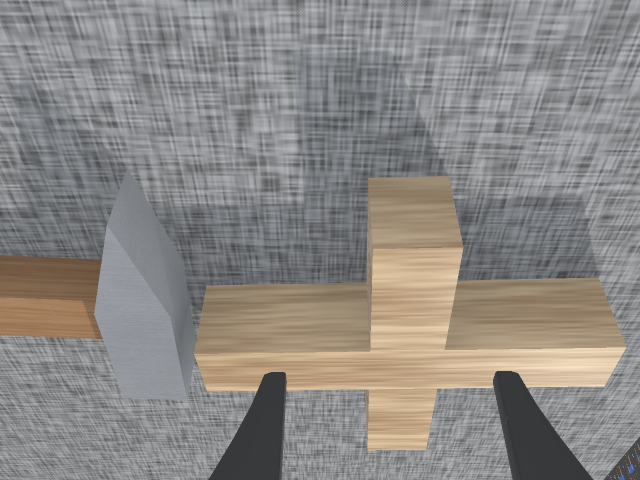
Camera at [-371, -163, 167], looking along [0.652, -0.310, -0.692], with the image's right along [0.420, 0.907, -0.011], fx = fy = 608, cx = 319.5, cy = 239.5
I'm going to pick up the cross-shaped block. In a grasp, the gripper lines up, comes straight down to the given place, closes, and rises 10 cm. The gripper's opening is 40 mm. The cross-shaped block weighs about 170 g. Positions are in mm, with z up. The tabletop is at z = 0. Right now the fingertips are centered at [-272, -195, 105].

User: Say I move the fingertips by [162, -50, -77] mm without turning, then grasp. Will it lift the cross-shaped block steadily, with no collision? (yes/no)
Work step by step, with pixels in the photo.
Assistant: Open fingertips: [356, 421] and [439, 421]
Their height above the table: 27 mm
Way in: clear.
The fingers overlap it by 7 mm from their tips.
Width at the pads: 28 mm
Once gripped, the pads press on it head-on.
Weight: about 170 g
Center of mass: [401, 334], 57 mm horizontally from the middle of where it's gripped
The pads can hold that.
Answer: yes

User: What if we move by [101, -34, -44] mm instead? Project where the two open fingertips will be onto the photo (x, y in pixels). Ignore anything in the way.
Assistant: [335, 423] and [444, 423]

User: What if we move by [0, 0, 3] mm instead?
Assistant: [285, 390] and [497, 390]

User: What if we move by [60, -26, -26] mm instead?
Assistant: [305, 416] and [439, 415]

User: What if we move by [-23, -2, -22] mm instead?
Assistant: [230, 224] and [436, 222]

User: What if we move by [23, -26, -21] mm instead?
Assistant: [240, 370] and [397, 369]

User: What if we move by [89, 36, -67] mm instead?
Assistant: [505, 310] and [622, 309]

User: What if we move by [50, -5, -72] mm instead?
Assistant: [352, 262] and [473, 261]
